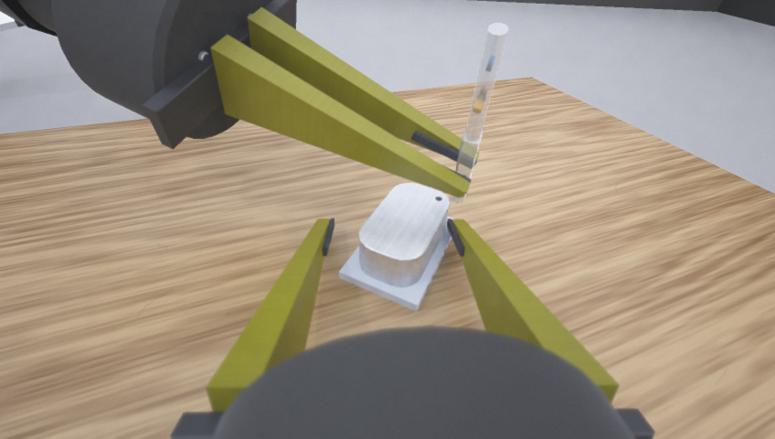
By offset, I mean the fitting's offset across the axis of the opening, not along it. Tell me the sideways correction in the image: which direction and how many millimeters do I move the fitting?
Left, 9.4 mm
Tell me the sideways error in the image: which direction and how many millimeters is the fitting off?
Right, 9.4 mm
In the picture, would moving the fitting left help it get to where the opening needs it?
Yes
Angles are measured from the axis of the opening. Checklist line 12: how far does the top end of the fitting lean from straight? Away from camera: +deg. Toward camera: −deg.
-15°
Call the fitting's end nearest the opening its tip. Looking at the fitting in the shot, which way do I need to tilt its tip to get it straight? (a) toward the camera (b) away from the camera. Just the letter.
a
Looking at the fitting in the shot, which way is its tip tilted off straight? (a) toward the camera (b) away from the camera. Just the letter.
b
